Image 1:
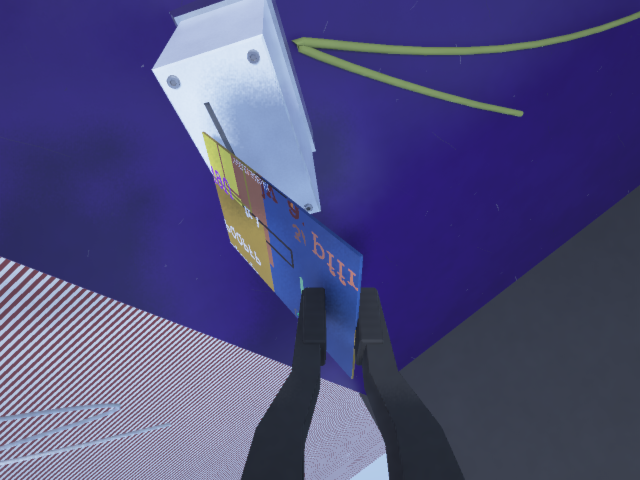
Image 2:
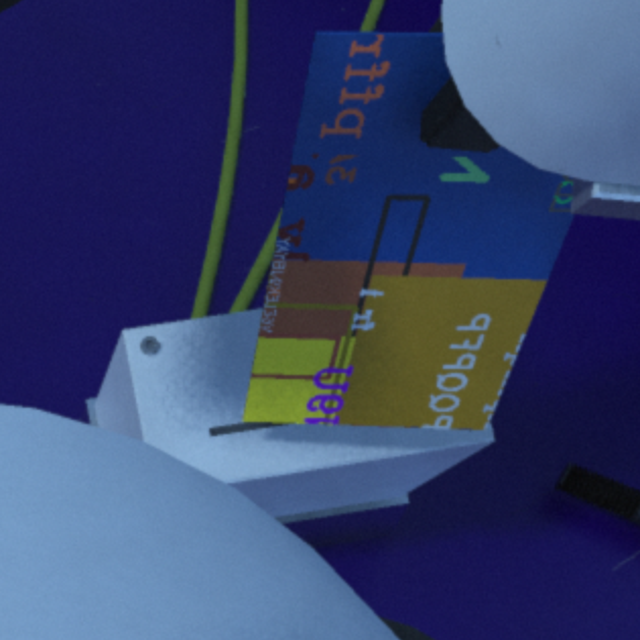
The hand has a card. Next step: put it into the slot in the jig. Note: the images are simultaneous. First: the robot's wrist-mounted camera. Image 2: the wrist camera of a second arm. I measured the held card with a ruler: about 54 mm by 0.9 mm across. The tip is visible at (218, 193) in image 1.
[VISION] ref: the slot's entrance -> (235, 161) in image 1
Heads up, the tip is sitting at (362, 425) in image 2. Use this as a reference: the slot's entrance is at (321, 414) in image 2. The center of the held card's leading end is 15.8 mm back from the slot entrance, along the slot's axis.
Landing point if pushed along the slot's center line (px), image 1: (222, 171)
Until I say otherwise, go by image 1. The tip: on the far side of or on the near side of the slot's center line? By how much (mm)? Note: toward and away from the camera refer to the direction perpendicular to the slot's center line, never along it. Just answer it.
7 mm to the far side
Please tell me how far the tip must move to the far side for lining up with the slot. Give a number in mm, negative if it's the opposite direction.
-7
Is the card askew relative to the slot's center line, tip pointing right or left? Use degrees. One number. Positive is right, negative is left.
-29
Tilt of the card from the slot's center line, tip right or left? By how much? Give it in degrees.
29 degrees left
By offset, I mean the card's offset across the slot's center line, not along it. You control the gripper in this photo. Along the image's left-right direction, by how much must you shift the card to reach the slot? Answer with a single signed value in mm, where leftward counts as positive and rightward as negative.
-5 mm
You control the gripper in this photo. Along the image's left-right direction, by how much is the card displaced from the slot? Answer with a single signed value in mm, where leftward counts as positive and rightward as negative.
+5 mm
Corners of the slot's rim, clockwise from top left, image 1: (203, 103), (209, 102), (260, 206), (256, 207)
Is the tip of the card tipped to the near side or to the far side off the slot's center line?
Far side
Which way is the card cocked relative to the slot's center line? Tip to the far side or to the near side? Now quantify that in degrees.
16 degrees to the far side
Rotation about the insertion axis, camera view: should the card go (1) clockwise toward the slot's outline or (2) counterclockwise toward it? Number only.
2
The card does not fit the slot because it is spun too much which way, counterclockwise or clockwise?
clockwise
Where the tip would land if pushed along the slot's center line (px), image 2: (339, 444)
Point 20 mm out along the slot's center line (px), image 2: (349, 387)
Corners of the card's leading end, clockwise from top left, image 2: (248, 419), (478, 428), (479, 430), (248, 422)
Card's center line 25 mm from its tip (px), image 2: (390, 334)
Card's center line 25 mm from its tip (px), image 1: (247, 221)
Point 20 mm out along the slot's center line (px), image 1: (232, 189)
